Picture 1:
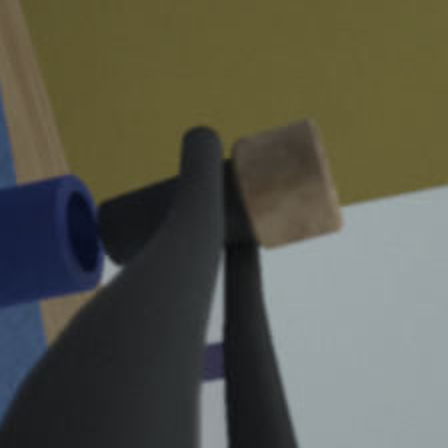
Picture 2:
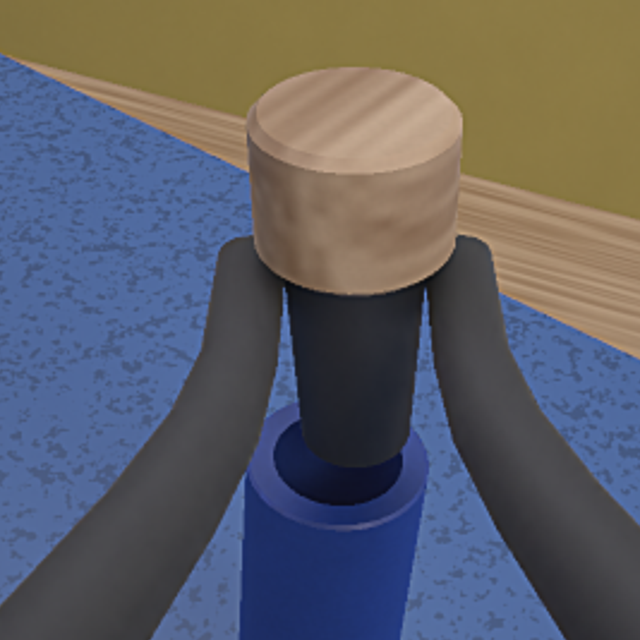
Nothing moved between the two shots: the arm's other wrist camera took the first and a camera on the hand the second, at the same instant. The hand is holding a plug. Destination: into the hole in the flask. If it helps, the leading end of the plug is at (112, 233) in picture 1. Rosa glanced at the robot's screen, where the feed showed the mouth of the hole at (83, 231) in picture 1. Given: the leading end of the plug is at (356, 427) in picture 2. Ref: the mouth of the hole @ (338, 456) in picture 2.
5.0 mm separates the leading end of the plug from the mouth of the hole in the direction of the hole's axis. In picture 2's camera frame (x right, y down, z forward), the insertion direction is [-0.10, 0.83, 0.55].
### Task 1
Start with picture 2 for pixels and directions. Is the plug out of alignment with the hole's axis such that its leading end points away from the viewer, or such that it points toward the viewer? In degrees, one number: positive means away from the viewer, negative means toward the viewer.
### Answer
1

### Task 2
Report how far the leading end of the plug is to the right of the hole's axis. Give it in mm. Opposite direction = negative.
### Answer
1.7

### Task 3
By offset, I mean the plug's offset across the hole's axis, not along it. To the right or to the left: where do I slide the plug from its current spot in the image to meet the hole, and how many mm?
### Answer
To the left, 1.7 mm

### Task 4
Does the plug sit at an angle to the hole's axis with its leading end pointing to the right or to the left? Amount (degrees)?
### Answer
right, 5°

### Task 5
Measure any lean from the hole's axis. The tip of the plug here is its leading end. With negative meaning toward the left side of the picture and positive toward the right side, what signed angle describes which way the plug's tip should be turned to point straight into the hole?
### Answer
-5°

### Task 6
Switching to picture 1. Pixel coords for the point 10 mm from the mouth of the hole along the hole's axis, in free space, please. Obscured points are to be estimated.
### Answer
(135, 221)

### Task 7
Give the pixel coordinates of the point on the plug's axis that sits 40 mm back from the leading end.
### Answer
(319, 175)

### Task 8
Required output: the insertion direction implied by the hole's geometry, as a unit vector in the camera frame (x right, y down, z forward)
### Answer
[-0.98, 0.20, 0.09]

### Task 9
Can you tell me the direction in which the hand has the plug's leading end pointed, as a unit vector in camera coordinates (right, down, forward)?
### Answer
[-0.95, 0.27, 0.14]

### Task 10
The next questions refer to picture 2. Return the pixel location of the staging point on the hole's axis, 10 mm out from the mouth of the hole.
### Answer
(345, 394)

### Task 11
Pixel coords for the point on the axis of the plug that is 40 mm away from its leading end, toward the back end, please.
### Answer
(354, 126)

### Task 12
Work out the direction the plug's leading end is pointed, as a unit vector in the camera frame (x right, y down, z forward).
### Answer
[-0.02, 0.83, 0.56]

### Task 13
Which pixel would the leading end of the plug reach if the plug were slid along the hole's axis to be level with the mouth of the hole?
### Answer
(352, 457)

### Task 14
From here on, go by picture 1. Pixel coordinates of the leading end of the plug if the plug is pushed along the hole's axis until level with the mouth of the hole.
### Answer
(86, 238)

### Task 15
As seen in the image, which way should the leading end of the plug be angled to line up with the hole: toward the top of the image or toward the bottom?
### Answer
top
